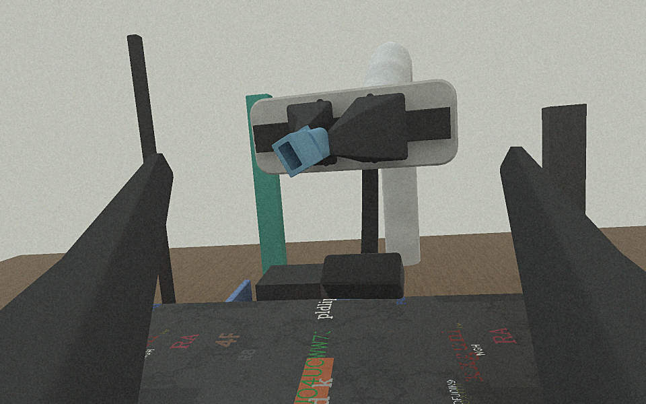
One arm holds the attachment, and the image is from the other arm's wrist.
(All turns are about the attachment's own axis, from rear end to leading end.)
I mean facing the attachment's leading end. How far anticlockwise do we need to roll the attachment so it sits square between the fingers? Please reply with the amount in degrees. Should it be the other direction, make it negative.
-26

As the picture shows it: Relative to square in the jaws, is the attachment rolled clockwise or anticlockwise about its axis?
Anticlockwise

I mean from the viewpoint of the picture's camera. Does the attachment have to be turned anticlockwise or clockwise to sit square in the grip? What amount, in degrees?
Clockwise, 26°

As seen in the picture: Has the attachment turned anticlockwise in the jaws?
Yes
